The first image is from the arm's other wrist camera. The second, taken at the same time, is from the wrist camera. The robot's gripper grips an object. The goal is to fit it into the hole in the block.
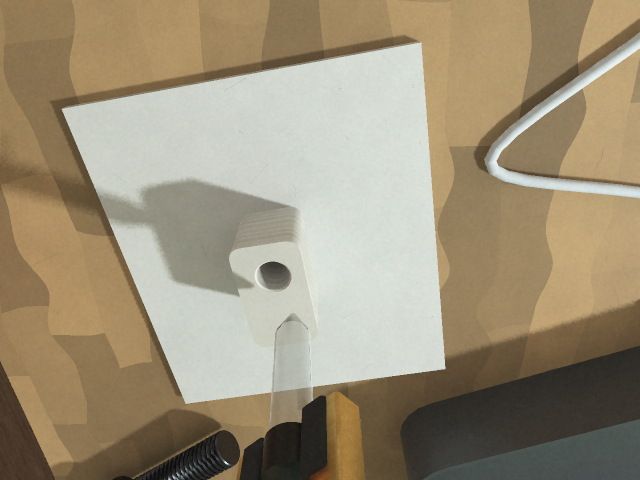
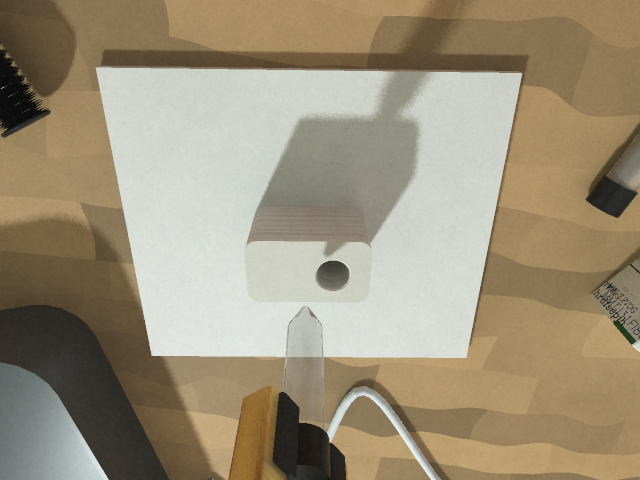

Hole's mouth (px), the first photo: [273, 276]
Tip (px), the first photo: [292, 316]
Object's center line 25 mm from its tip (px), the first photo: [292, 362]
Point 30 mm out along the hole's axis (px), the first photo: [265, 325]
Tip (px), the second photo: [305, 309]
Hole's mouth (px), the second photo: [333, 275]
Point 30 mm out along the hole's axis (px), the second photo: [335, 323]
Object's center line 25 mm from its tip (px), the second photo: [304, 357]
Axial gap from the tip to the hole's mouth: 13 mm
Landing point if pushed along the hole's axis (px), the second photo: [306, 289]
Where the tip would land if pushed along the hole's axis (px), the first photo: [294, 296]

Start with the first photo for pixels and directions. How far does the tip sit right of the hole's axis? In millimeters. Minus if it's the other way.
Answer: 9

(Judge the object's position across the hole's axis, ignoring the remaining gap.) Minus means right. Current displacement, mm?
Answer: -9 mm

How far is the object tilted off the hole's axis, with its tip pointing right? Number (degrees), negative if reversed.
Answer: -2

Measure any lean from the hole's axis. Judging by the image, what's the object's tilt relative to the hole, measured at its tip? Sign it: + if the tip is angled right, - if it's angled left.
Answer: -2°

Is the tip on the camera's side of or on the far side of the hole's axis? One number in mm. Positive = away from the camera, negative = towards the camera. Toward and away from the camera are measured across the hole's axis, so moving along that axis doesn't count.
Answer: 8

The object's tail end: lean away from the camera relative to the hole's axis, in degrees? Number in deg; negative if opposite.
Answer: -1

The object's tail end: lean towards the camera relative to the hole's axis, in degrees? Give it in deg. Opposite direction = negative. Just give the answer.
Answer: 1
